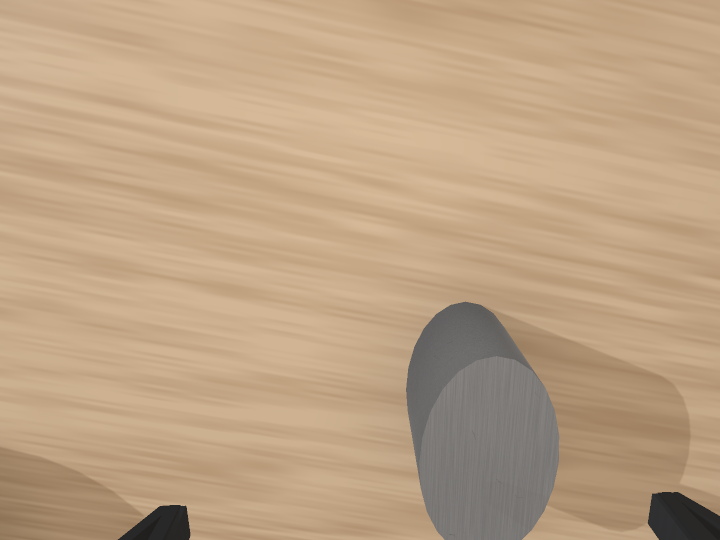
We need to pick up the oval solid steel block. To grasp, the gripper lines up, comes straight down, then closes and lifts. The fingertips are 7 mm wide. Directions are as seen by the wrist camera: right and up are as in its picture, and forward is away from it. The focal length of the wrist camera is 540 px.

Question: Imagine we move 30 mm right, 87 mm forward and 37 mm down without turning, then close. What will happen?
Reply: It slips out as the fingers close.

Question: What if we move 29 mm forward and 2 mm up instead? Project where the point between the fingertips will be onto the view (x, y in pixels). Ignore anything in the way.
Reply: (406, 452)

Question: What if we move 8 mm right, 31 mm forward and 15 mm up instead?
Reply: (435, 399)

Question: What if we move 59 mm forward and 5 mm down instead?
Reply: (397, 443)

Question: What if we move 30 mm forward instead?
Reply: (405, 459)

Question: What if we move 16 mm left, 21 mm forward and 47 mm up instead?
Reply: (342, 271)

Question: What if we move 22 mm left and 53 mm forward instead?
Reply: (323, 432)

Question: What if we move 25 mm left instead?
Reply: (290, 514)
